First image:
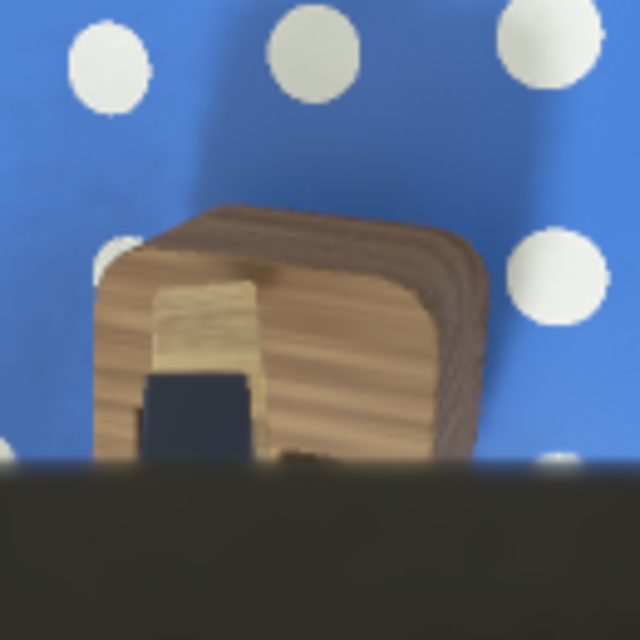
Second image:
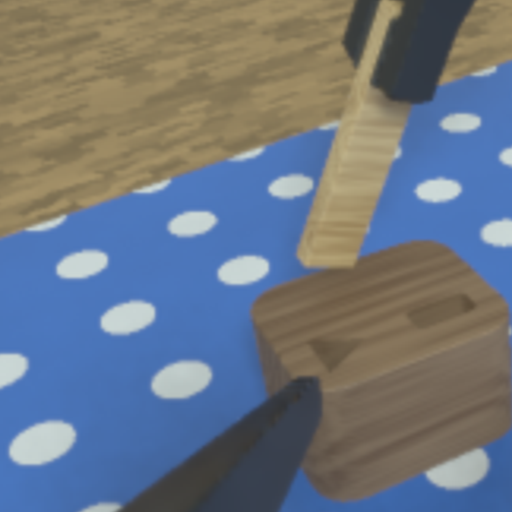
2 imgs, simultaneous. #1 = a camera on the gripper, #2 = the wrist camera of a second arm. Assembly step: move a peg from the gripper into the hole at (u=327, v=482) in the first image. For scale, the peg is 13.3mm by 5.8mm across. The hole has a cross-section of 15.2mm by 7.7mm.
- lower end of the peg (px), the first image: [207, 303]
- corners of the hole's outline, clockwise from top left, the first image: [277, 447], [381, 466], [377, 517], [275, 497]
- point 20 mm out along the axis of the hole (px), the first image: [279, 538]
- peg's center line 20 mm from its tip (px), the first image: [208, 366]
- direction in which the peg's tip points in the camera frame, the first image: [0.00, -0.41, 0.91]
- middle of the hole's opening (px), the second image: [441, 310]
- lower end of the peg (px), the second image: [325, 261]
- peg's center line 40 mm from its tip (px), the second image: [378, 108]
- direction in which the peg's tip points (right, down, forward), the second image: [-0.37, 0.84, 0.41]
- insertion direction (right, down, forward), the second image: [0.03, 0.84, 0.54]
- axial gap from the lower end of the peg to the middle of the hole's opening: 6 mm
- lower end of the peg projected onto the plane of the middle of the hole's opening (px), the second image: [328, 280]
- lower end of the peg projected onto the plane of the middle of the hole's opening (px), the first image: [222, 293]
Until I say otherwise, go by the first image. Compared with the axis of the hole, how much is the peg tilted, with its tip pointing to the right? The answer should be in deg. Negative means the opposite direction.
-22.8
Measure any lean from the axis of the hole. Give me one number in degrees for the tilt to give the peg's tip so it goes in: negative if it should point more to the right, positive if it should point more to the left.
-22.8°
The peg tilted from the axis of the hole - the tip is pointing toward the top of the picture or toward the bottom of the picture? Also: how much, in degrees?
up, 7.0°
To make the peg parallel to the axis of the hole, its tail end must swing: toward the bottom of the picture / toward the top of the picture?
up
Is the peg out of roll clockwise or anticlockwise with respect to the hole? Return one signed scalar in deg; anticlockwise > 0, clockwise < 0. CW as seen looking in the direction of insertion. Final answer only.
4.5
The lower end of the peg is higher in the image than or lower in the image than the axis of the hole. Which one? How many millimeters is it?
higher, 26 mm
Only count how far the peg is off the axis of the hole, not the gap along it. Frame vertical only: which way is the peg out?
Toward the top
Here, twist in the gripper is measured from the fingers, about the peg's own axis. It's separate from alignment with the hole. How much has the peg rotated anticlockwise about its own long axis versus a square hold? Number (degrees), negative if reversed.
4.4
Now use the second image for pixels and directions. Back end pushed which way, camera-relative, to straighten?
Toward the camera.
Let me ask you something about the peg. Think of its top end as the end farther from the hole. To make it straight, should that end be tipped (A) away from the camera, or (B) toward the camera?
B
